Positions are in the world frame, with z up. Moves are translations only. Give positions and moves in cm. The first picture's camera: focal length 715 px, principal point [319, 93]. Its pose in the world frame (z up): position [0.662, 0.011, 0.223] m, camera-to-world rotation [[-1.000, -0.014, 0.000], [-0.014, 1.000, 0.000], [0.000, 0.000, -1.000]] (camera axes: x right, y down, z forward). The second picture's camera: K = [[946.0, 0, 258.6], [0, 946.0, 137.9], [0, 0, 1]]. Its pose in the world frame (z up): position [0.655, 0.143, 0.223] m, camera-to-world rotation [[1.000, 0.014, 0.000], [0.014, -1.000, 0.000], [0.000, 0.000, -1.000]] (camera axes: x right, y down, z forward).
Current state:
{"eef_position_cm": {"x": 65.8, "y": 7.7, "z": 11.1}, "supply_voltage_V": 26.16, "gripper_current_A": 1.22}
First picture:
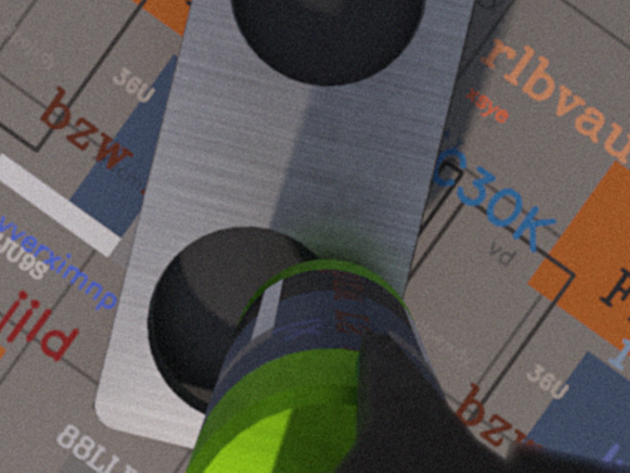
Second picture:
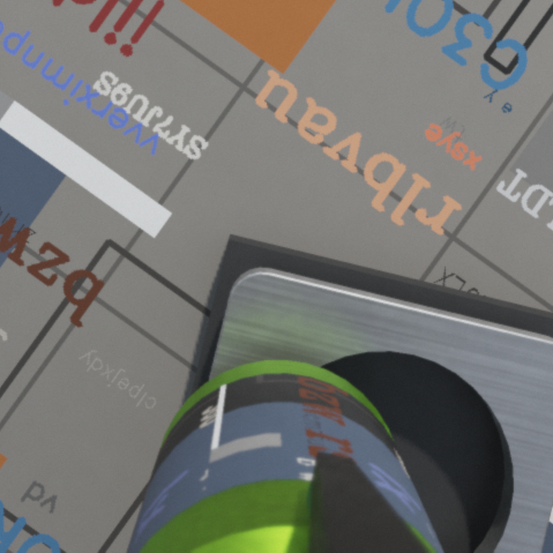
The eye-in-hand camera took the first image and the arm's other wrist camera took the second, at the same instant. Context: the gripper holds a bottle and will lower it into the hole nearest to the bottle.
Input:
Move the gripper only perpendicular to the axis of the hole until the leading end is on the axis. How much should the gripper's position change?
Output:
{"x": 2.2, "y": -0.3, "z": 0.0}

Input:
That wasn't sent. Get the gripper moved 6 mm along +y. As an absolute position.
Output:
{"x": 65.8, "y": 8.3, "z": 11.1}
